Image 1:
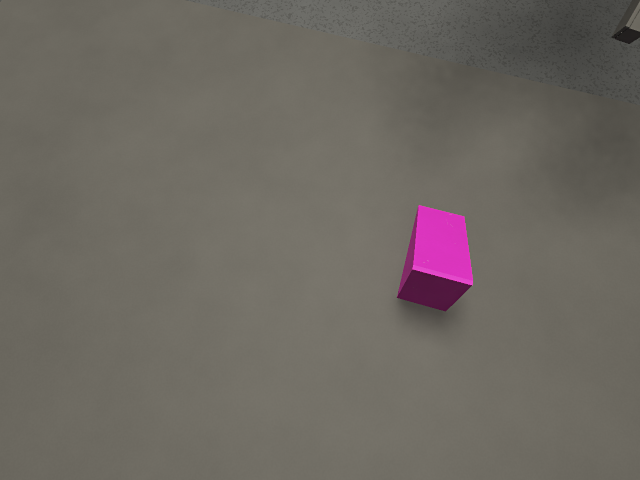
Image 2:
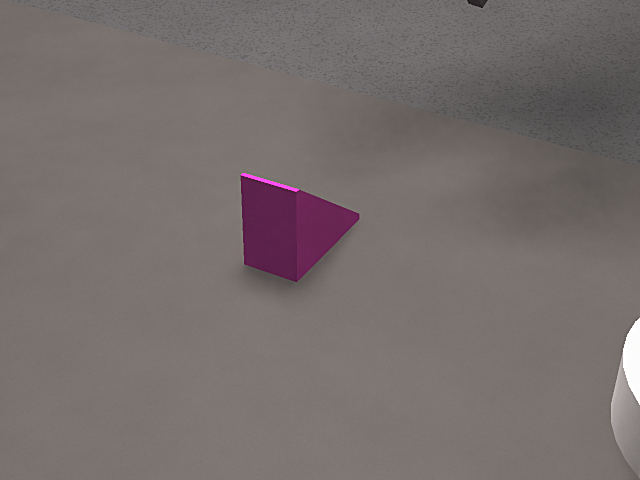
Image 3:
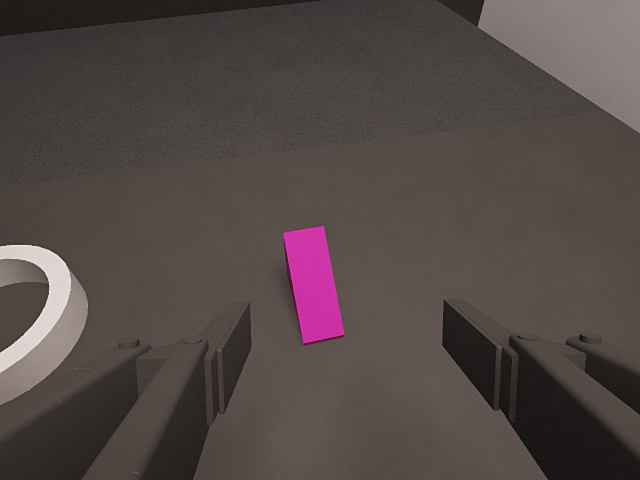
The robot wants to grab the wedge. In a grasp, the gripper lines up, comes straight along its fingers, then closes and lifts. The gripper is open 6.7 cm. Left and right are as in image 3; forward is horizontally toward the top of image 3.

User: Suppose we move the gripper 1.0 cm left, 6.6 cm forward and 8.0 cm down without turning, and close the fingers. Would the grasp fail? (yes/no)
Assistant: no
